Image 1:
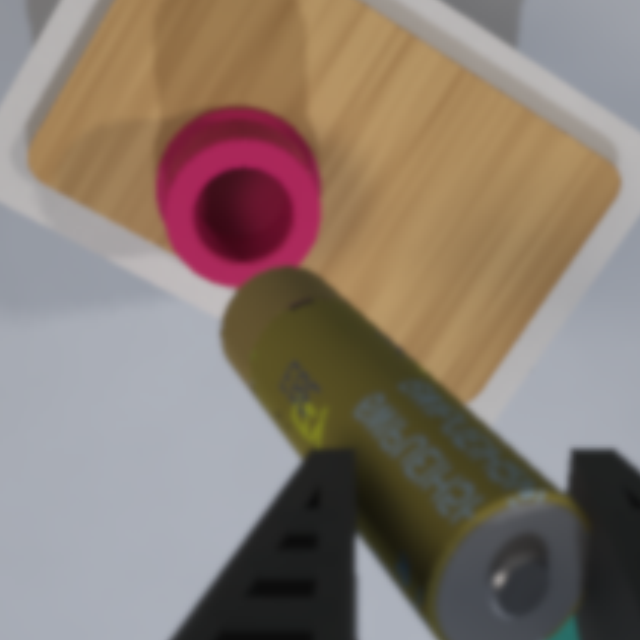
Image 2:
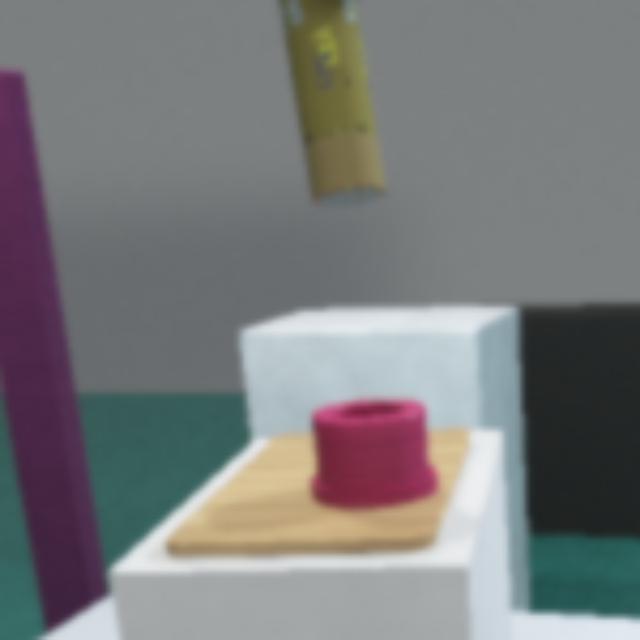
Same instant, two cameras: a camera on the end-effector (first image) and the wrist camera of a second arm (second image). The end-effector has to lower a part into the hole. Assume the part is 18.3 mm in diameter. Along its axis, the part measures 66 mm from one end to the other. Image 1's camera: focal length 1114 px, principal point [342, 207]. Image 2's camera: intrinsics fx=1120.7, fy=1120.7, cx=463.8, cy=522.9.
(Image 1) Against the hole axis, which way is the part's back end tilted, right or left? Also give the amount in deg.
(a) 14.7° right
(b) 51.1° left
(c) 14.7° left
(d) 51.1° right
a

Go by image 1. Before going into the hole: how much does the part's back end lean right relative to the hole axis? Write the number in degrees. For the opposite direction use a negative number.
14.7
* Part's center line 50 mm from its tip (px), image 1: [441, 499]
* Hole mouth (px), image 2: [368, 409]

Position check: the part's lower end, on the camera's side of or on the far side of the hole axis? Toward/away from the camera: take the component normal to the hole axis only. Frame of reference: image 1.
Far side

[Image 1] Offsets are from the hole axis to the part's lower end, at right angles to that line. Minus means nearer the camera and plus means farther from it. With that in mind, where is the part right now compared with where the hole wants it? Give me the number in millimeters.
+1 mm

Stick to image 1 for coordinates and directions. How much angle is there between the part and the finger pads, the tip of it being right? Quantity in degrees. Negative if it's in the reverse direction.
-22.8
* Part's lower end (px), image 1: [279, 324]
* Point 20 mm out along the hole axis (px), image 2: [362, 331]
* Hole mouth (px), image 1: [243, 215]
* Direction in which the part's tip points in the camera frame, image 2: [0.16, 0.98, 0.07]
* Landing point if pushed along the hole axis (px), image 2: [367, 407]
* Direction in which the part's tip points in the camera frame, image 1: [-0.39, -0.27, 0.88]
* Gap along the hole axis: 0.052 m
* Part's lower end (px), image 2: [349, 198]
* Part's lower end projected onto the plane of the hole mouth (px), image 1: [257, 218]
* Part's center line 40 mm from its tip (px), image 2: [321, 33]
